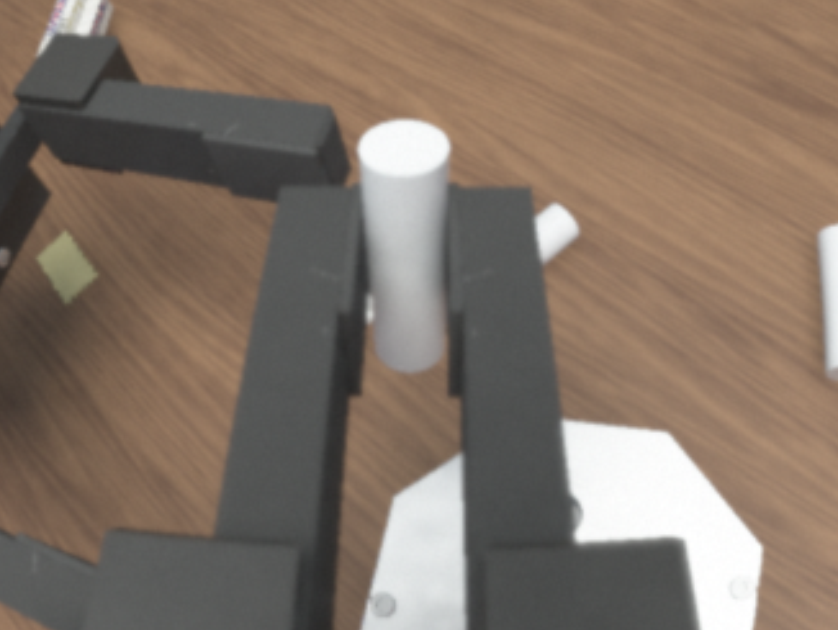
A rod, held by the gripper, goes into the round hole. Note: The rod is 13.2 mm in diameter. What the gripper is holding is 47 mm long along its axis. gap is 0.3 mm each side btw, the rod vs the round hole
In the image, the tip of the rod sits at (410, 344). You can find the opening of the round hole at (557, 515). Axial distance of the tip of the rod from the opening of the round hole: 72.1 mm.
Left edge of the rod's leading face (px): (375, 342)
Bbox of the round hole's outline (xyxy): [531, 490, 583, 540]
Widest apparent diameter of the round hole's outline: 53 px
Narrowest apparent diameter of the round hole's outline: 50 px
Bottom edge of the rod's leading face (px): (409, 372)
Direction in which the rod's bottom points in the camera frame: [0.00, 0.75, 0.67]
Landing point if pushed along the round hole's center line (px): (460, 445)

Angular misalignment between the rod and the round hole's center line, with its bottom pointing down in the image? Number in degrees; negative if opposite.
15

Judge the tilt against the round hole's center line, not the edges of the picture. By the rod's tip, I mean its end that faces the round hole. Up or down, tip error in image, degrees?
Down 15°

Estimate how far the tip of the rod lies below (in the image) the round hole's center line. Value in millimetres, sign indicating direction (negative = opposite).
-21

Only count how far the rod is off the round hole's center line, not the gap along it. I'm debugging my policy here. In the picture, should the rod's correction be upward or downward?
Downward

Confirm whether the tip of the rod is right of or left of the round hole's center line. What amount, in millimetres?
25 mm left

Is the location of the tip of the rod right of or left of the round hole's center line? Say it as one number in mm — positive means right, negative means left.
-25
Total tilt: 18 deg
